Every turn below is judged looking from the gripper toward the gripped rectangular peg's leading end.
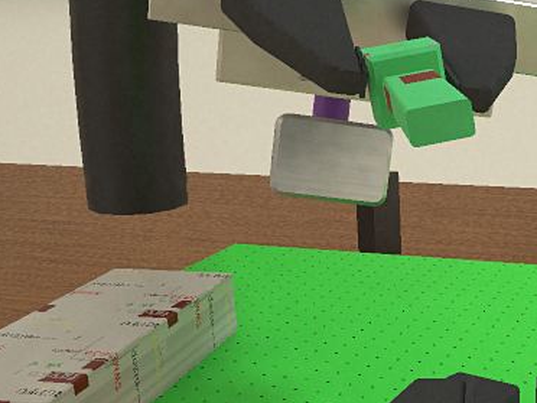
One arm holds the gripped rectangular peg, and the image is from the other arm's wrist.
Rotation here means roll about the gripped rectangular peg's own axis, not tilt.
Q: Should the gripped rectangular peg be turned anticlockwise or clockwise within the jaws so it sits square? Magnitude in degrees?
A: 18.7° anticlockwise
